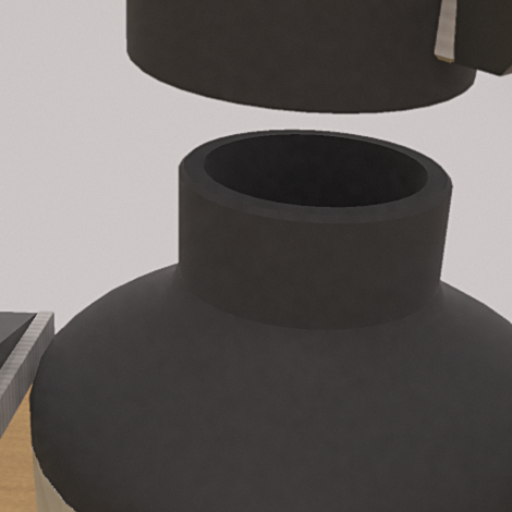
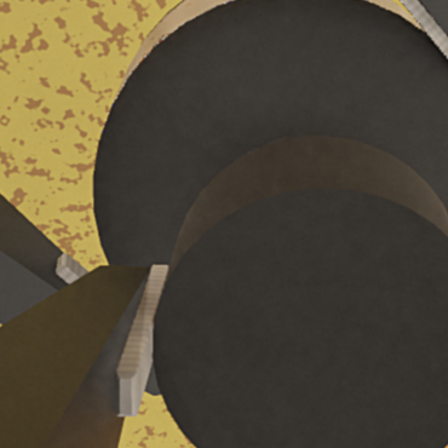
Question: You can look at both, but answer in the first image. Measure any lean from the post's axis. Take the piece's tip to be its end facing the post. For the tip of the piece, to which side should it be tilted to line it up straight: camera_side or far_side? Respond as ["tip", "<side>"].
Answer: ["tip", "camera_side"]
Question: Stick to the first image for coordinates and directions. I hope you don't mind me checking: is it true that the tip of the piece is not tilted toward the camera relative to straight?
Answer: Yes
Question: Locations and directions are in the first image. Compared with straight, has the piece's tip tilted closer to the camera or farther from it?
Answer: Farther from the camera.
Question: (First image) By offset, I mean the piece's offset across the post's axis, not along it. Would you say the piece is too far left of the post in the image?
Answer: Yes
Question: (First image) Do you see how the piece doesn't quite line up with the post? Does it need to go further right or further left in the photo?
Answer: It needs to go further right.
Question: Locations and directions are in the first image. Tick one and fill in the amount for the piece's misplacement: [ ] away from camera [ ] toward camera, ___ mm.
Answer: Toward camera, 3 mm
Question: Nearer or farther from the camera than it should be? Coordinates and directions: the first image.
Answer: nearer
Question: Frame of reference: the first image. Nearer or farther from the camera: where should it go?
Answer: farther
